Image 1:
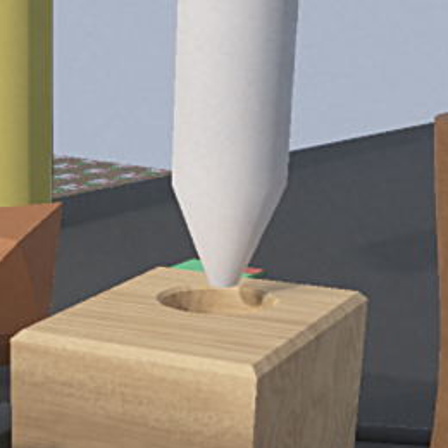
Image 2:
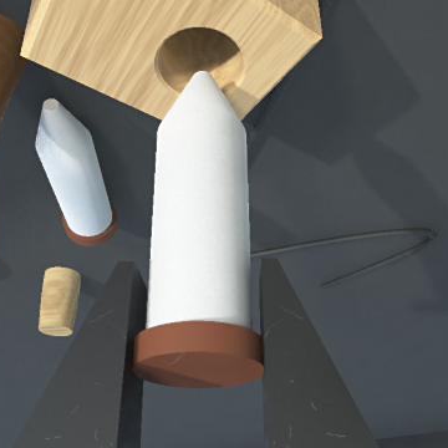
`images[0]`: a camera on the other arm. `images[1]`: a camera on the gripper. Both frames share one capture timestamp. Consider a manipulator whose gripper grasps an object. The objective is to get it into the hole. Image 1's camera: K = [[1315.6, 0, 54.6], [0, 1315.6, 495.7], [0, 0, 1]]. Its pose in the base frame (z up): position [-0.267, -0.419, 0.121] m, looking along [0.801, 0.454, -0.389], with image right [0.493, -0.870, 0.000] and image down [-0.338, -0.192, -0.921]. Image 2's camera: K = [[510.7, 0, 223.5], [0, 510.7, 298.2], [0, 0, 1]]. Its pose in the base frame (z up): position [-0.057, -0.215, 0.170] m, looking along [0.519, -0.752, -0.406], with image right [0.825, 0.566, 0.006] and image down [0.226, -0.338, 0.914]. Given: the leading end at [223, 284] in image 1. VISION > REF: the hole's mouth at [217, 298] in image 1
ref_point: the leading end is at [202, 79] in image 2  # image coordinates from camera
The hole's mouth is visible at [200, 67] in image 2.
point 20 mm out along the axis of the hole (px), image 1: [221, 208]
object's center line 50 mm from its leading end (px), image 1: [235, 46]
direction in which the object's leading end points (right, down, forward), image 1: [0.00, 0.92, 0.39]
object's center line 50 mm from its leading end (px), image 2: [200, 224]
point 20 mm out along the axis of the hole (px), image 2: [199, 120]
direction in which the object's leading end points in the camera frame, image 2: [-0.01, -0.91, 0.41]
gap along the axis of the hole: 3.1 mm
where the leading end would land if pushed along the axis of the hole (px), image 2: [202, 71]
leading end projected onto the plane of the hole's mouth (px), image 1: [223, 298]
